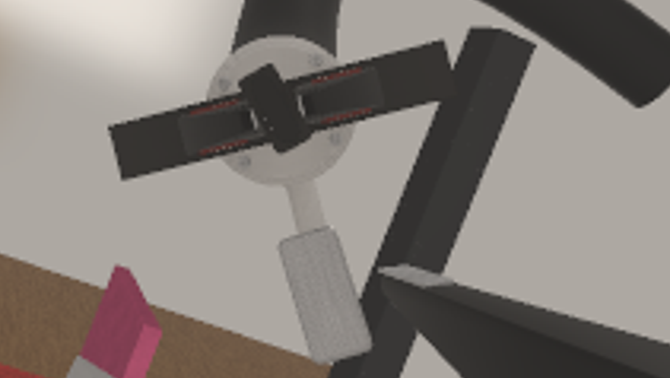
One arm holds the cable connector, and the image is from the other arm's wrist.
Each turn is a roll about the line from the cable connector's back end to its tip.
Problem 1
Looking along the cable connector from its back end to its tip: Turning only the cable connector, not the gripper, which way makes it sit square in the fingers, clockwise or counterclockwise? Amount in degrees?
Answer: Counterclockwise, 15.0°
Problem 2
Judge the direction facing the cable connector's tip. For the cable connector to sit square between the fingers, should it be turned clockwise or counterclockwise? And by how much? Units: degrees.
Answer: Clockwise, 15.0°
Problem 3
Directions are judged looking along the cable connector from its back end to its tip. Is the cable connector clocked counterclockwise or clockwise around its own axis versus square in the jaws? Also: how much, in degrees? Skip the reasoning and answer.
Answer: Clockwise, 15.0°
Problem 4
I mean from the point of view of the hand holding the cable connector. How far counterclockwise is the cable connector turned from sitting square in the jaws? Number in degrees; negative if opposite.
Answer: -15.0
